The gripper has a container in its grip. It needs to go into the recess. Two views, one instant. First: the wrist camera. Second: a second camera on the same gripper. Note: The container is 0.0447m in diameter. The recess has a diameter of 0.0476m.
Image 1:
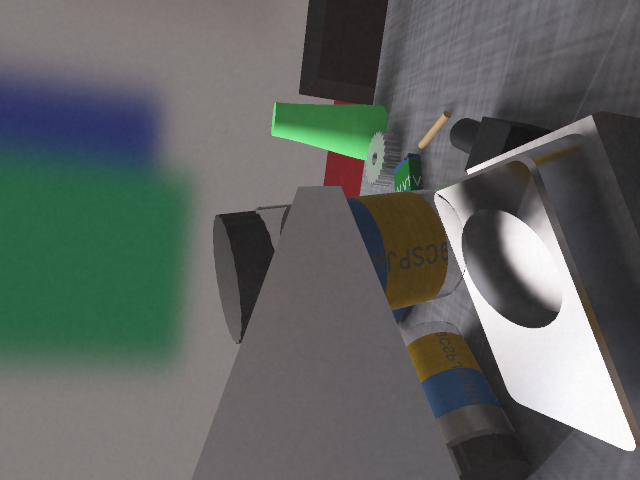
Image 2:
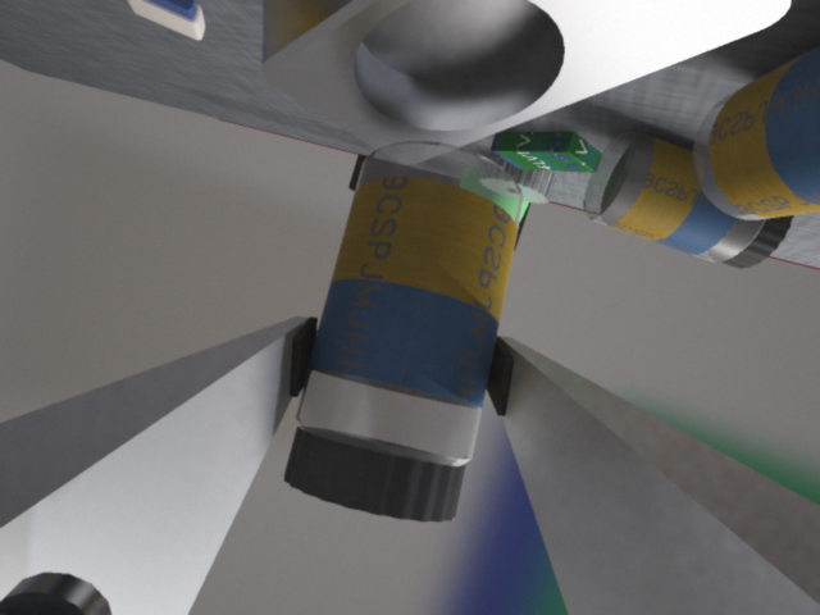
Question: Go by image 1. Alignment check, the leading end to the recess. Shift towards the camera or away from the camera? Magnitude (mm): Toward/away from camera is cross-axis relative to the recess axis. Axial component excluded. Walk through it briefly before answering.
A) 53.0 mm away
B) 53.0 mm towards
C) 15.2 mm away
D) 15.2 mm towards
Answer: Image 1: leading end at [430, 243], recess at [504, 268]
Image 2: leading end at [443, 183], recess at [458, 73]
Let g be the gap along the axis, d the offset away from image 1's camera, and s the offset downward in image 1
s ≈ -20.6 mm
In image 1 it looks 19.8 mm out along the axis: 0.81 g + 0.58 d + 0.05 s = 19.8
In image 2 it looks -5.8 mm across the axis (right is positive): 0.65 d + 0.76 s = -5.8
Solving: g = 14.9 mm, d = 15.2 mm
=> D
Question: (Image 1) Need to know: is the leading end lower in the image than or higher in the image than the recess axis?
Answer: higher
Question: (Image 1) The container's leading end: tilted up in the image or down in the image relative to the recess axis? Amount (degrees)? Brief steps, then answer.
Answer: Leading end at [430, 243]
50 mm back along its center line: [319, 262]
If it were straight, that would be at [320, 289]
The difference has a component of 22.7 px up in the image
At about 2.69 px/mm, that's 22.7 / 2.69 = 8.4 mm
Its back end leans asin(8.4 / 50) = 10° that way, so its leading end points down in the image
=> down, 10 degrees
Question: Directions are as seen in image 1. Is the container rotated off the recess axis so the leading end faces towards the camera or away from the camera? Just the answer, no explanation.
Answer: away
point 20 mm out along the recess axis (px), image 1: [461, 289]
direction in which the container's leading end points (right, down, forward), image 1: [0.91, -0.13, 0.39]
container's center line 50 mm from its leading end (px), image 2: [401, 360]
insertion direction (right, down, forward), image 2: [-0.04, -0.98, 0.18]
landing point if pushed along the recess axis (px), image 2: [440, 133]
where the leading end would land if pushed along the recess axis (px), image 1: [459, 231]
